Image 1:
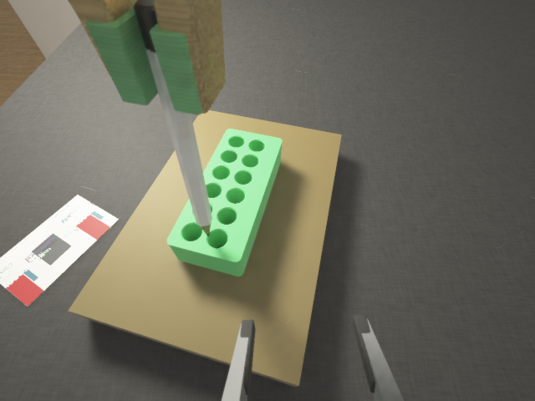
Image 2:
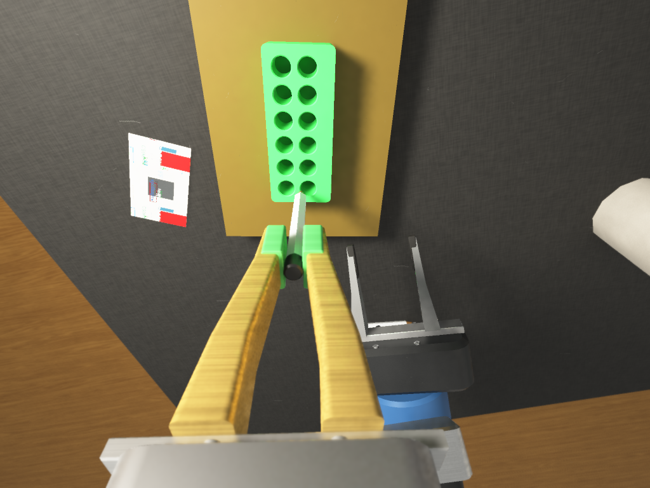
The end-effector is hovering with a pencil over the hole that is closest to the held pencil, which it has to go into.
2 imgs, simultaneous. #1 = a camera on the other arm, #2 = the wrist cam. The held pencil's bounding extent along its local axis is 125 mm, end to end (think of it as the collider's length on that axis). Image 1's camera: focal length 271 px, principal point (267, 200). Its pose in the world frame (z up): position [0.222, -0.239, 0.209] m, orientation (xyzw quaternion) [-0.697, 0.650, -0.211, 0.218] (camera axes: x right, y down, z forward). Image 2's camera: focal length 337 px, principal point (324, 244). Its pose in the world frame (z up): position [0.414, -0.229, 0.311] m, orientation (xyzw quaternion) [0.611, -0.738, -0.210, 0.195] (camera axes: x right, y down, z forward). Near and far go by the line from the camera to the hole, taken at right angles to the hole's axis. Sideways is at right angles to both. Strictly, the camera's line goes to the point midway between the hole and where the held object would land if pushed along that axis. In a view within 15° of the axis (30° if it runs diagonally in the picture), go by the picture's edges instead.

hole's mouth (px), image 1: (217, 238)
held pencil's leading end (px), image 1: (208, 235)
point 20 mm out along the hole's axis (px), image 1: (212, 222)
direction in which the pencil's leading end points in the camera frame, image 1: [-0.03, 0.65, 0.76]
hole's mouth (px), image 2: (308, 188)
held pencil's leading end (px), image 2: (301, 190)
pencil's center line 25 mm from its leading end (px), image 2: (300, 201)
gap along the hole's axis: 2.2 mm
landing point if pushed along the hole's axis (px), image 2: (301, 189)
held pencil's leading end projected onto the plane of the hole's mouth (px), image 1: (208, 237)

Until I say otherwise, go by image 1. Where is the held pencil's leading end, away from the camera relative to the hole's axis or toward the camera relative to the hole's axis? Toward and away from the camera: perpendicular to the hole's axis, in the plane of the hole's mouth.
away

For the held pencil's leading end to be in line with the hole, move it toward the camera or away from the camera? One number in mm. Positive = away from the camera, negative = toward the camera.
-2.8

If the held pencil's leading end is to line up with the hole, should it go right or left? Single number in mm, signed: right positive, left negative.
5.1

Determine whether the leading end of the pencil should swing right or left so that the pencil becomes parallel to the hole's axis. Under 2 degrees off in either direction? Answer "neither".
right

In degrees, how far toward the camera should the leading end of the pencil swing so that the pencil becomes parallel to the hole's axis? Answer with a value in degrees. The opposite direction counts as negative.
-4

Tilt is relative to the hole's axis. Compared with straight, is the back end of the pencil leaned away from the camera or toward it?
Away from the camera
